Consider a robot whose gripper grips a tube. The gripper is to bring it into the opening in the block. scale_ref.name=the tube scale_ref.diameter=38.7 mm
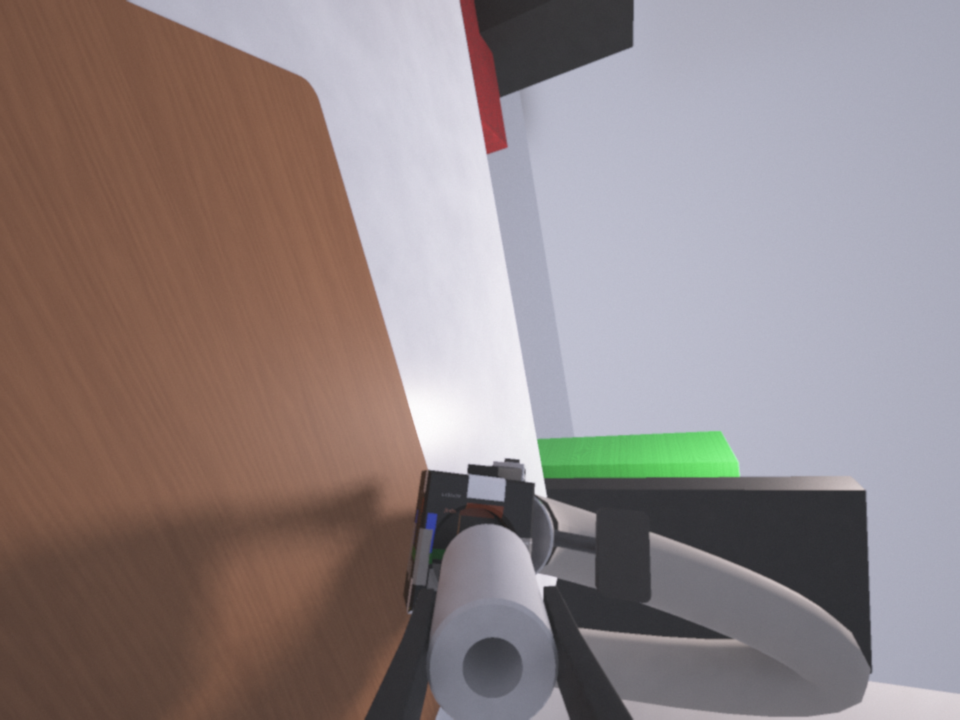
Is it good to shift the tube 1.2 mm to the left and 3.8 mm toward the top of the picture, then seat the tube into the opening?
Not yet. Swing the tube's back end 13° to the right and 16° toward the top of the picture, pivoting on its leading end. Then make that move, and push it straight in.
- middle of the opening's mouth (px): (475, 553)
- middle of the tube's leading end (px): (486, 569)
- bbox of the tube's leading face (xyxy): [441, 524, 531, 615]
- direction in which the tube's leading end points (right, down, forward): [-0.01, 0.01, 1.00]
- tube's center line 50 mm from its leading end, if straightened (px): (528, 603)
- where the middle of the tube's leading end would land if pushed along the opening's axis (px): (477, 562)
